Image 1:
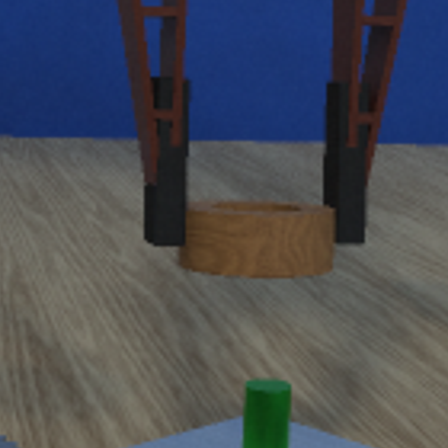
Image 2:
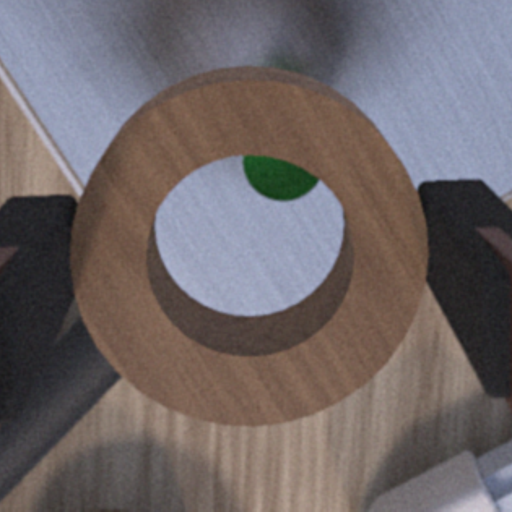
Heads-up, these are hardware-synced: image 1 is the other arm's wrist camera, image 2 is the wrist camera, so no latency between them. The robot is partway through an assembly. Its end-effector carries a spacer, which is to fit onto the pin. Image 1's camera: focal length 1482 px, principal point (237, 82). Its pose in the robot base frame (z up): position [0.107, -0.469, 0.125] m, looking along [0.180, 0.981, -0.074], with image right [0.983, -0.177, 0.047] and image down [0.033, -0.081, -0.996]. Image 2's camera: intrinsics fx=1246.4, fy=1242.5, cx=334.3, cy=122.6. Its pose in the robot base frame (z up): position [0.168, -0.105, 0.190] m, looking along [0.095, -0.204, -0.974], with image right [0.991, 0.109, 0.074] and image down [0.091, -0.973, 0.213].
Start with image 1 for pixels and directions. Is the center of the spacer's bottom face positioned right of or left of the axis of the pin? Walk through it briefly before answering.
Leading end at (255, 266), pin at (268, 384)
Gap along the axis ≈ 27.4 mm
Pushed straight on, it lands at (249, 385)
Its miss has a component of 19.0 px left
Scale that way ≈ 4.39 px/mm
Offset = 19.0 / 4.39 = 4.3 mm
=> Left
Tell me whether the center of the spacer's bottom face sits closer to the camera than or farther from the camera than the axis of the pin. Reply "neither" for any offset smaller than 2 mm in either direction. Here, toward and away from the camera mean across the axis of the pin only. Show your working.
Image 1: leading end at (255, 266), pin at (268, 384)
Image 2: leading end at (250, 225), pin at (283, 162)
Let g be the gap along the axis, d the offset away from image 1's camera, and s the offset to the right in image 1
s ≈ -4.3 mm
In image 1 it looks 26.0 mm out along the axis: 0.96 g + 0.27 d = 26.0
In image 2 it looks 6.4 mm out along the axis: 0.25 g - 0.88 d + 0.41 s = 6.4
Solving: g = 27.5 mm, d = -1.5 mm
=> neither
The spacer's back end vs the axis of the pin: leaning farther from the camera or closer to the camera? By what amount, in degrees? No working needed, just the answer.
Farther, 3°
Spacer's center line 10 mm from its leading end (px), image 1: (256, 222)
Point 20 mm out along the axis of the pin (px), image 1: (272, 298)
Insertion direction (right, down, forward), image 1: [-0.05, 1.00, 0.07]
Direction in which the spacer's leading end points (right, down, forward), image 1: [-0.03, 1.00, 0.01]
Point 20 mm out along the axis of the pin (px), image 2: (289, 204)
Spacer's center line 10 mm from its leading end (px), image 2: (250, 248)
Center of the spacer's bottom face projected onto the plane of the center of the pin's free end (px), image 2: (248, 164)
